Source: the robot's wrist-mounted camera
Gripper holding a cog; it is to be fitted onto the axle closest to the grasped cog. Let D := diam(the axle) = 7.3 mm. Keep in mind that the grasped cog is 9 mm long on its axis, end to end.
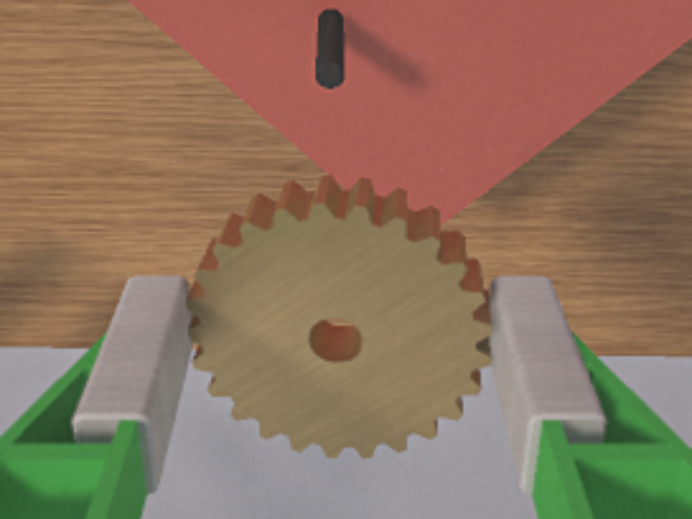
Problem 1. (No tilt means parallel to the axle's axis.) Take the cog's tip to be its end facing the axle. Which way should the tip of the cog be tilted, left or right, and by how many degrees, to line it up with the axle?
Left, 6 degrees
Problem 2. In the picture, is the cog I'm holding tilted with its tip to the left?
No
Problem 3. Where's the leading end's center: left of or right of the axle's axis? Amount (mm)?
right, 2.3 mm
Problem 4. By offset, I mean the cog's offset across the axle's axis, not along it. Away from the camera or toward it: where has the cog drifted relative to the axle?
Away from it
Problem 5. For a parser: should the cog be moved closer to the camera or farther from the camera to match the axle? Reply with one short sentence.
It should be moved closer to the camera.
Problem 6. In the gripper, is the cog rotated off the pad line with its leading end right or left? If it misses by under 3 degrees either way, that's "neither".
right
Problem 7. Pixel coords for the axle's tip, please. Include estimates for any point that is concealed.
(330, 76)
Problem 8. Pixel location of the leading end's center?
(341, 305)
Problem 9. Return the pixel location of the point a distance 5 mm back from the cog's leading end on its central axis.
(338, 324)
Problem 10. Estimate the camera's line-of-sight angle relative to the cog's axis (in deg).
36 degrees
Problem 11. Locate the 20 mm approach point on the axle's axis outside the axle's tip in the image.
(329, 115)
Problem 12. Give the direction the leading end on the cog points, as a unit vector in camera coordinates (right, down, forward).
[0.10, -0.38, 0.92]
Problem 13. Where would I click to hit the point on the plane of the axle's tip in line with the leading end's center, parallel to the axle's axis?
(339, 85)
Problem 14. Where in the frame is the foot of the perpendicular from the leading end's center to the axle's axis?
(327, 293)
